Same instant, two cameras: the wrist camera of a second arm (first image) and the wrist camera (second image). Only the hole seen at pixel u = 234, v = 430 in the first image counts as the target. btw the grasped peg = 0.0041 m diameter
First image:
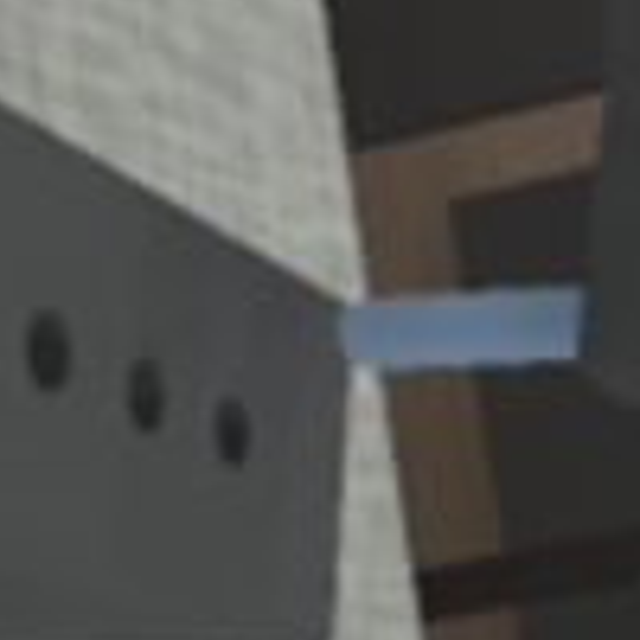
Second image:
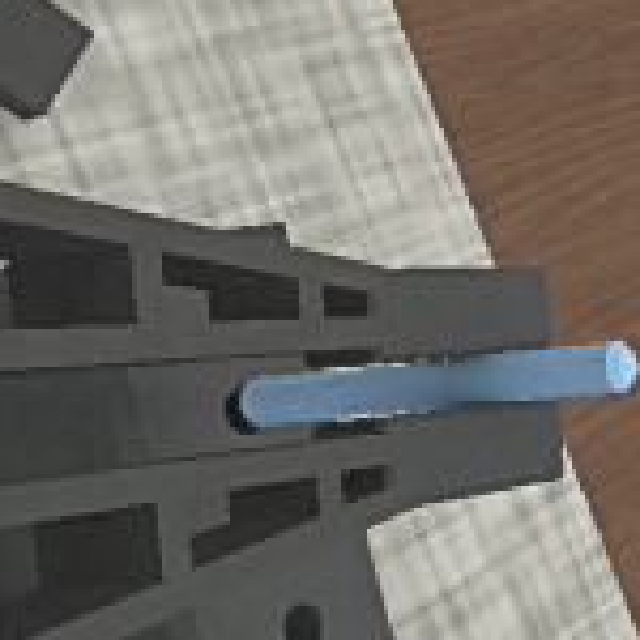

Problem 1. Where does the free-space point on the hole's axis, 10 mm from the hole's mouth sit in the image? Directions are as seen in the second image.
(332, 393)
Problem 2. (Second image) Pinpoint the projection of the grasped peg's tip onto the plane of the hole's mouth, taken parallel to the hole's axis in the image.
(194, 414)
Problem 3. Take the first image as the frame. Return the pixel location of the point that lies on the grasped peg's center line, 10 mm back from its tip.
(496, 326)
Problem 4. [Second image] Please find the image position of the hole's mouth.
(246, 410)
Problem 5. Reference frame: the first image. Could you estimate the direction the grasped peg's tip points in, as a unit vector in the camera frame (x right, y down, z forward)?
[-0.92, 0.06, 0.38]
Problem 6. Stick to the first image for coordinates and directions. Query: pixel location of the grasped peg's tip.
(348, 336)
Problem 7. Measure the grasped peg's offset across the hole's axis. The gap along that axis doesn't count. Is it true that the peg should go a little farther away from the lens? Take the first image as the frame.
No
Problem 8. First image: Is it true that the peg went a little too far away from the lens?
Yes
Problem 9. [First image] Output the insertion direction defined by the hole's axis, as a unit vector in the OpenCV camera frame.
[-0.95, 0.06, 0.30]
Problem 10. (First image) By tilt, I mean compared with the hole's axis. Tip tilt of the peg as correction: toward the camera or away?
As correction, the tip should be tilted 5° toward the camera.
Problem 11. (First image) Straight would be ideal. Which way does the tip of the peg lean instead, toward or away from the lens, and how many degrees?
Away from the lens, 5°
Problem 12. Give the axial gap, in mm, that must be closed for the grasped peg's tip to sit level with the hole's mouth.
6.8 mm
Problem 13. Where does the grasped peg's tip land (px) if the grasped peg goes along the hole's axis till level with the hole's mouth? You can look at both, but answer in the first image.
(247, 342)
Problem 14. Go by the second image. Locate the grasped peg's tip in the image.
(252, 402)
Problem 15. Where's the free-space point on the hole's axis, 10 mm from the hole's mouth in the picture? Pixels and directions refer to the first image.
(386, 423)
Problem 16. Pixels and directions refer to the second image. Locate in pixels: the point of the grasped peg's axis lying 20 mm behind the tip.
(443, 384)
